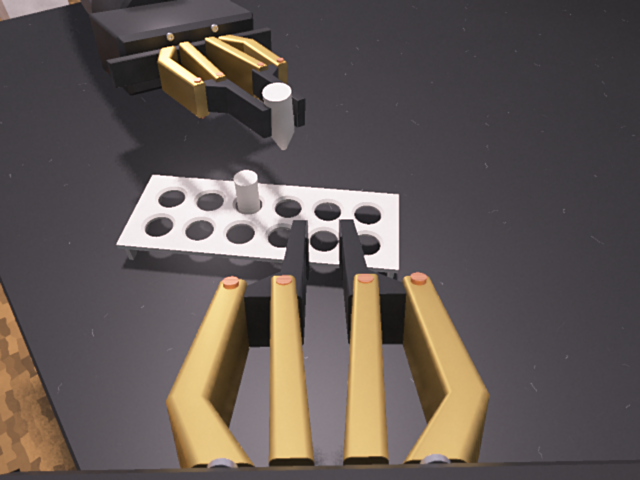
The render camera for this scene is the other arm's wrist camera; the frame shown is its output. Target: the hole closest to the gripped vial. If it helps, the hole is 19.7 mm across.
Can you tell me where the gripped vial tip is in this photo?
[283, 147]

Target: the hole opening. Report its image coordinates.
[288, 206]

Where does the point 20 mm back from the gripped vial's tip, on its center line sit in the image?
[280, 123]

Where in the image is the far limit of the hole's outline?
[287, 197]

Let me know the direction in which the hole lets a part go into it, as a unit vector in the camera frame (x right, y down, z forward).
[-0.01, 0.67, 0.74]

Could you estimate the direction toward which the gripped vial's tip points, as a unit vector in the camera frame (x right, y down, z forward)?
[0.03, 0.58, 0.81]

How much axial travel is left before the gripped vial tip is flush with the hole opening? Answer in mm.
52 mm

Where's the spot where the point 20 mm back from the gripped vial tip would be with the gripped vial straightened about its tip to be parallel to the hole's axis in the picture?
[282, 120]

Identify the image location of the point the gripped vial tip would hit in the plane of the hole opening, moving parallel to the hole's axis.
[286, 206]

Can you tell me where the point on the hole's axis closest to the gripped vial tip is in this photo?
[285, 147]

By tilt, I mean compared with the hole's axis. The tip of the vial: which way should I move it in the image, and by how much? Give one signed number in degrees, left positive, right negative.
3°

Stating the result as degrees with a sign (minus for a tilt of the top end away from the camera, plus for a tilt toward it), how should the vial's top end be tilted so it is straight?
-7°

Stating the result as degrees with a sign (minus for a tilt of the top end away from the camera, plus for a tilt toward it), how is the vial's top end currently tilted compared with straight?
+7°
